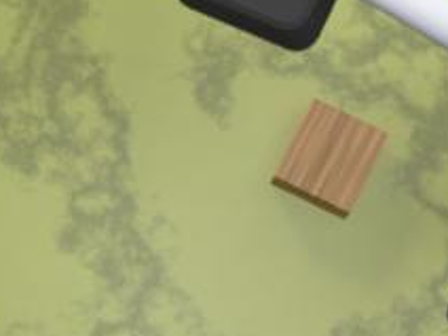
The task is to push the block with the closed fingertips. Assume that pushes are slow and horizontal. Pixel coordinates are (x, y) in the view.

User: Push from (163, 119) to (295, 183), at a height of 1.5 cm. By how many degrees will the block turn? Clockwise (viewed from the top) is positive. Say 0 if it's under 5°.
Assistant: -27
